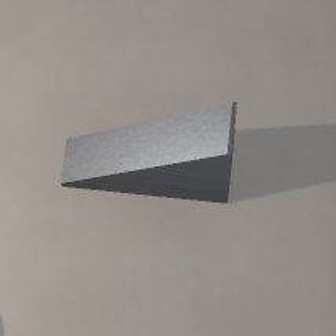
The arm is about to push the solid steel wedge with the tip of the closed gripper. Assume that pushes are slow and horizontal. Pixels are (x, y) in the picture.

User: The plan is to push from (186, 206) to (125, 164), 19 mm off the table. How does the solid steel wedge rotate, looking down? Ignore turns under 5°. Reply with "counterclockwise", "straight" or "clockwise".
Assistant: clockwise
